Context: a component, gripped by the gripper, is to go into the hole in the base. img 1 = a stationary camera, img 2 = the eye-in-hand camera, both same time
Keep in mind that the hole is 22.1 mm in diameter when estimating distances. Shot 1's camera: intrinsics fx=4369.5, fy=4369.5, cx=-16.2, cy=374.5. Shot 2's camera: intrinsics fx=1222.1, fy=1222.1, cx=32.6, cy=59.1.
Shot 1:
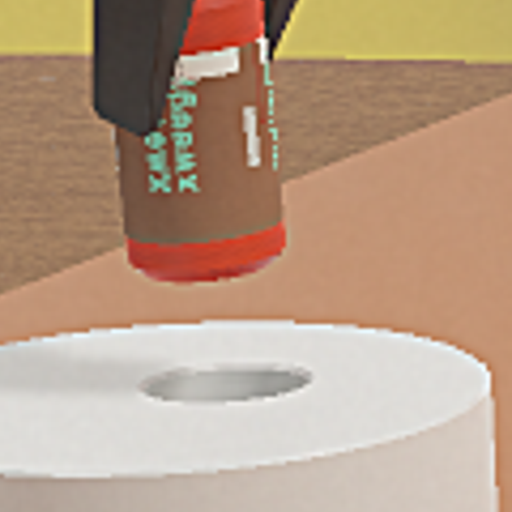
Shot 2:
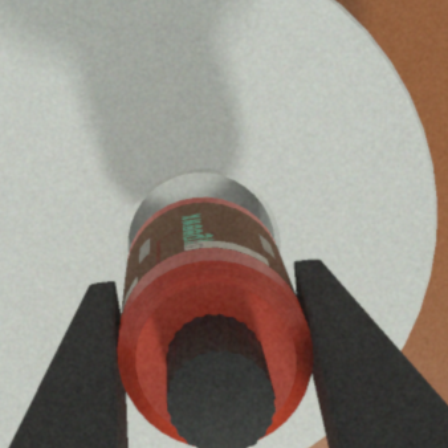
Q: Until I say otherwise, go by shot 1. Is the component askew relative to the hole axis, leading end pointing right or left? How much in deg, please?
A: Right, 2°

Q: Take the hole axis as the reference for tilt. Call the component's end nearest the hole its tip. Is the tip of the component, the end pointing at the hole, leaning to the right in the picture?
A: Yes

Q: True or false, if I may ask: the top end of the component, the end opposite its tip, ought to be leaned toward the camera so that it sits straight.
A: False

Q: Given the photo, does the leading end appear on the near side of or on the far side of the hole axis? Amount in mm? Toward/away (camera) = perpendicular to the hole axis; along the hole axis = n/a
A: 0 mm
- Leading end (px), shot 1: (208, 266)
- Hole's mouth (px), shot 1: (225, 382)
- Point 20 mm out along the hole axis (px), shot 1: (216, 234)
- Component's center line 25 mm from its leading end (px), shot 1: (188, 80)
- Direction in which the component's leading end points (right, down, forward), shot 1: [0.12, 0.96, 0.24]
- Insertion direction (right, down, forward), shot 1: [0.07, 0.97, 0.22]
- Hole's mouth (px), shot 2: (201, 246)
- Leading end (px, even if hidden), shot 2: (203, 269)
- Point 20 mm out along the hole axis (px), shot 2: (214, 284)
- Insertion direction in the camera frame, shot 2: [0.05, -0.10, 0.99]
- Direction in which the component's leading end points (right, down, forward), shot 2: [0.10, -0.09, 0.99]
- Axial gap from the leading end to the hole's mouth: 16 mm
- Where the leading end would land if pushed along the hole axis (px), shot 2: (194, 240)
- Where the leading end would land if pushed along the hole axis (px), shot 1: (215, 383)

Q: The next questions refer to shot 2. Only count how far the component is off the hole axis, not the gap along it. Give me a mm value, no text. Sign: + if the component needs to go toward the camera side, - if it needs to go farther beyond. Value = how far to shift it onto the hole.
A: -1

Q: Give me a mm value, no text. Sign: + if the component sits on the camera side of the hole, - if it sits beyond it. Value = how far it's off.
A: 1
